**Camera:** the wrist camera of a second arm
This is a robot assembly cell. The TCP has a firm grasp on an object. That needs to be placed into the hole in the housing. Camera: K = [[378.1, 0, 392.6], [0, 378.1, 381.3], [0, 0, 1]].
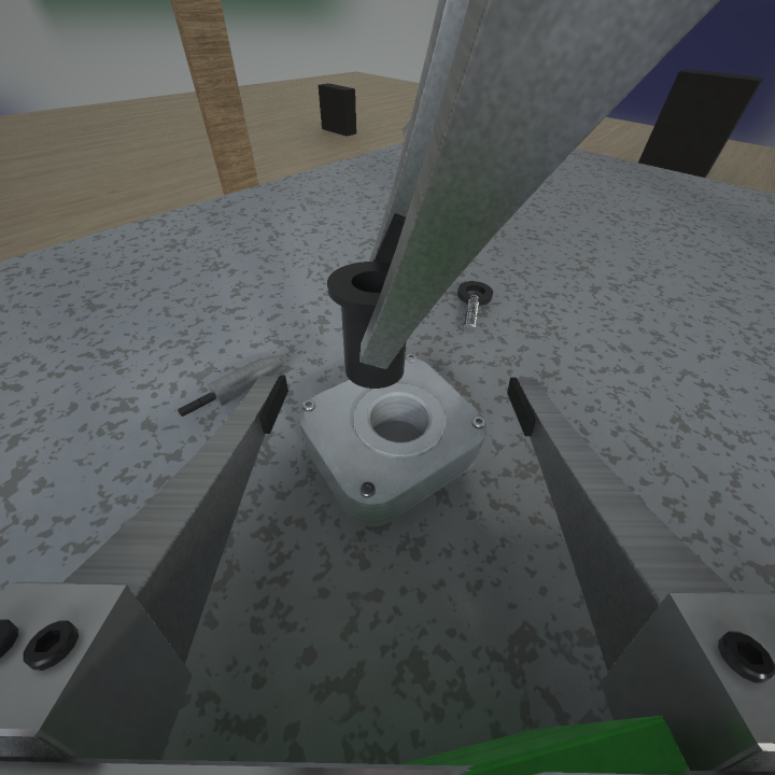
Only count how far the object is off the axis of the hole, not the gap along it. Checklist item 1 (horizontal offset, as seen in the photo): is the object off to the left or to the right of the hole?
Left
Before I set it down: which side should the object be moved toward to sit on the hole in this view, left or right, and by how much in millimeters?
Right, 8 millimeters
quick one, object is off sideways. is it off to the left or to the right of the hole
to the left
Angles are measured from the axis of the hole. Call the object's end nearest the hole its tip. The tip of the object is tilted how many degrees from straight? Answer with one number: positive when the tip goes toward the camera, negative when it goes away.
+5°
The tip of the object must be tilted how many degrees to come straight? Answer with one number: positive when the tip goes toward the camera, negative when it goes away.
-5°
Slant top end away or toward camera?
toward
